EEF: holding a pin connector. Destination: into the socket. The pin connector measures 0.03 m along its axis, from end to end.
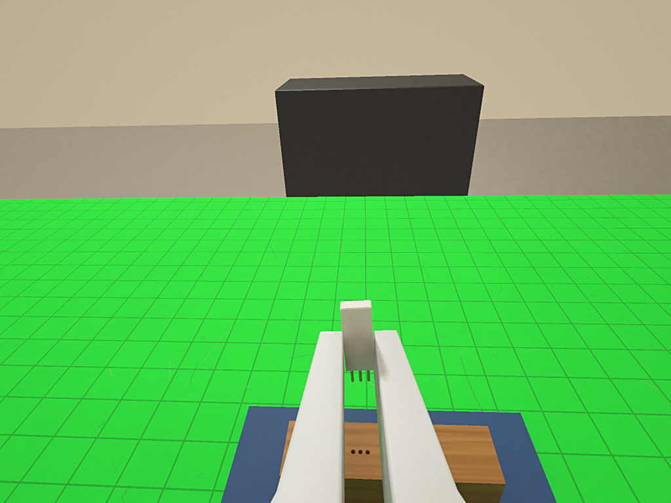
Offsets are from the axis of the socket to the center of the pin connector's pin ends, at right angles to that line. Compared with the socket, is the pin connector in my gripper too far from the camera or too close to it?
It's too far from the camera.

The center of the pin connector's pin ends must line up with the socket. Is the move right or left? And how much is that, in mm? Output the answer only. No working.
Left, 0.2 mm

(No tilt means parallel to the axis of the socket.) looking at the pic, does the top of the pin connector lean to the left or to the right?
left

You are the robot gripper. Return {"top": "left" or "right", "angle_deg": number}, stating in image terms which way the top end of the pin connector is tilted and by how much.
{"top": "left", "angle_deg": 3}

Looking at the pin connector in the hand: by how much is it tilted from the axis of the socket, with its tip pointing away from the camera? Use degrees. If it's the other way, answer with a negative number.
-1

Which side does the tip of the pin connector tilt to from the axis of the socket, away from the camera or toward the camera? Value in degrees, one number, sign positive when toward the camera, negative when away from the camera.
1

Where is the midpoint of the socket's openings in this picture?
(360,452)

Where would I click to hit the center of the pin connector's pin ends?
(360,380)

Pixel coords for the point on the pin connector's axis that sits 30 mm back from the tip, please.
(355,305)

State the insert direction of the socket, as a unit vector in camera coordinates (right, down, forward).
[0.03, 0.86, 0.51]

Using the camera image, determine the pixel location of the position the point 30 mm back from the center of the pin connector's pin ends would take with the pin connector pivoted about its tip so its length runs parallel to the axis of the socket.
(360,306)

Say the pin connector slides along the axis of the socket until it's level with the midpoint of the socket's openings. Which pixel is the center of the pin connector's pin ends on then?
(360,440)

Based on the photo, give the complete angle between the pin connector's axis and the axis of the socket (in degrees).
3°
